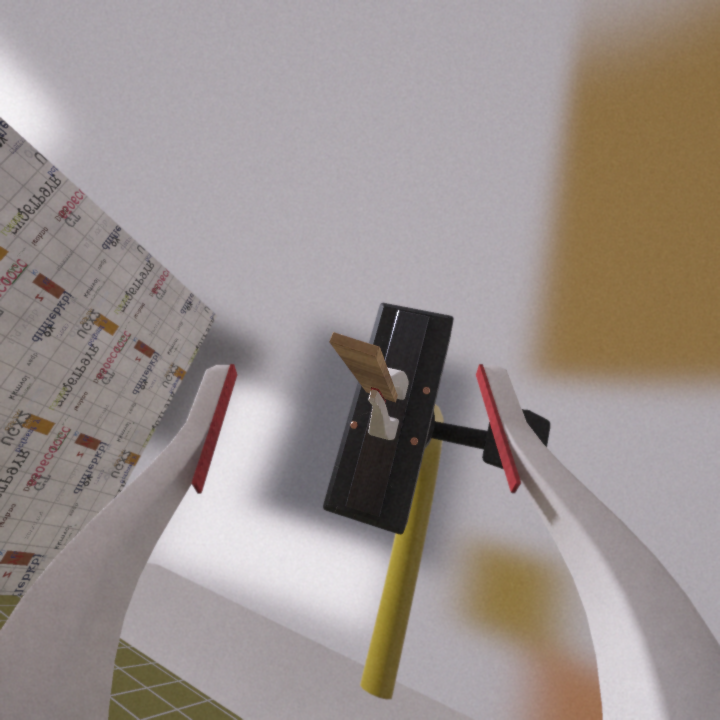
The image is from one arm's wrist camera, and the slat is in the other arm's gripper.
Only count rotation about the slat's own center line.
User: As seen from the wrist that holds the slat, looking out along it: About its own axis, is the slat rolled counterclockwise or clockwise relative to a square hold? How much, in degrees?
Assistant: Counterclockwise, 6°
